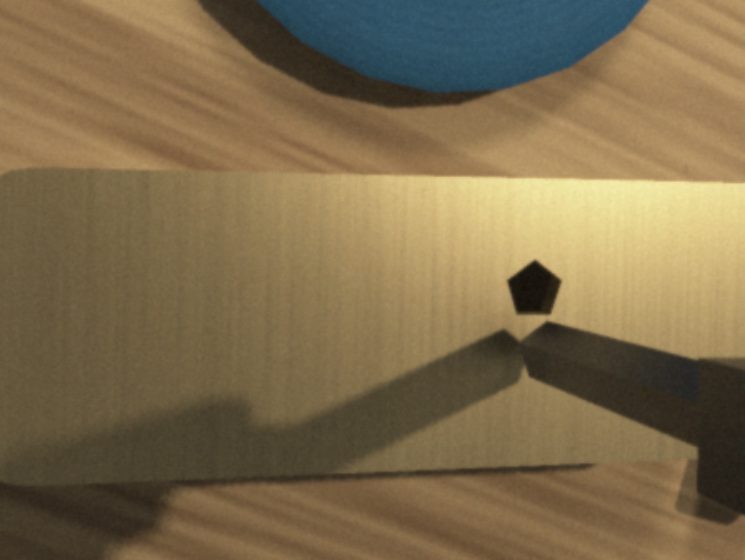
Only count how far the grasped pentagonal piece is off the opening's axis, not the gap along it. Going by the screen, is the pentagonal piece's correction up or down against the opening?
The correction is up on the screen.
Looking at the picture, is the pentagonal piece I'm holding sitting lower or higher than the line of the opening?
lower
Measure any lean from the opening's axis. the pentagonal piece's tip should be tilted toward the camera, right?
yes
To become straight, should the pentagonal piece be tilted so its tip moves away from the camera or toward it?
It should be tilted so its tip moves toward the camera.
